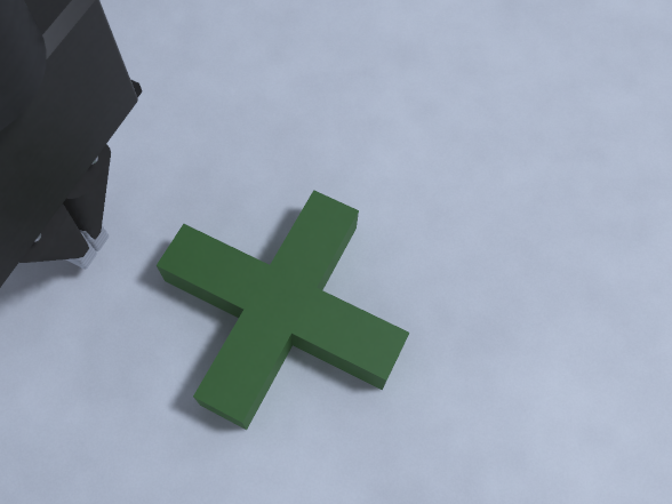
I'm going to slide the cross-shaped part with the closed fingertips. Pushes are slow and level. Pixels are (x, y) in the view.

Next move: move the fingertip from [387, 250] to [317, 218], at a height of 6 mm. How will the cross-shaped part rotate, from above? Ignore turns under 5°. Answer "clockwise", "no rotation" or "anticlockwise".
anticlockwise
